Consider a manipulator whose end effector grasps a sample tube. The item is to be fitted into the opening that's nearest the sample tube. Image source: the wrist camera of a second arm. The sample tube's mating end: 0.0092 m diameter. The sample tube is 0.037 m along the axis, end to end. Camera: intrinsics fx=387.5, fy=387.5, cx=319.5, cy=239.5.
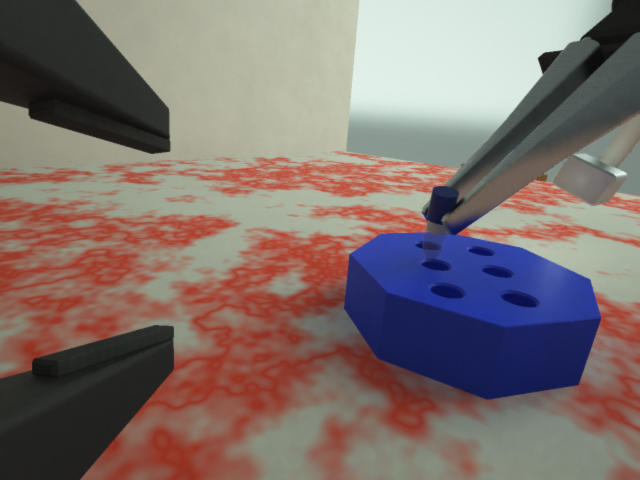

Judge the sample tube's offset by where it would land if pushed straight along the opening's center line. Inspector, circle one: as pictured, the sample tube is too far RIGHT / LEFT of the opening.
Left
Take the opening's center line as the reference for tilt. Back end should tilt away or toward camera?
away
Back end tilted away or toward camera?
toward
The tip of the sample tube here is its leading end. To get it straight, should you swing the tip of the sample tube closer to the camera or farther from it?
closer
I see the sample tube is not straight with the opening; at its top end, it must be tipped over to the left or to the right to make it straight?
It must be tipped to the left.
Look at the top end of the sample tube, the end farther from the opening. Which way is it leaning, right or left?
Right
